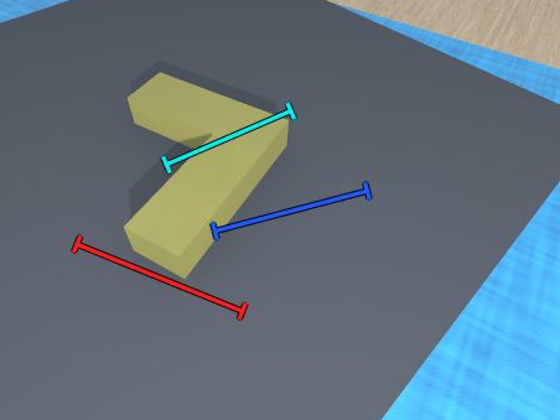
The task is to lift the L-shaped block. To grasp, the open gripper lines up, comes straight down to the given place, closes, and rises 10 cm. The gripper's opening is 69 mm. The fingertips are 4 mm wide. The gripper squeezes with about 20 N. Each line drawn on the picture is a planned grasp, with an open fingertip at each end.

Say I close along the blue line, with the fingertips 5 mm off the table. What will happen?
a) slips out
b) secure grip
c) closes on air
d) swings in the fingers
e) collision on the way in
e
